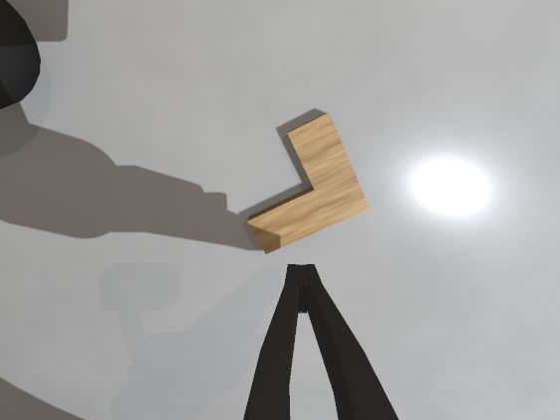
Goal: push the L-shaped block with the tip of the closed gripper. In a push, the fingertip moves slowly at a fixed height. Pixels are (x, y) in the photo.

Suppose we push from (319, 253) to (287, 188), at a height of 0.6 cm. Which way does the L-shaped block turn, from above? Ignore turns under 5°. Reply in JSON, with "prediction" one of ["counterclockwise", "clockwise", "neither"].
{"prediction": "clockwise"}
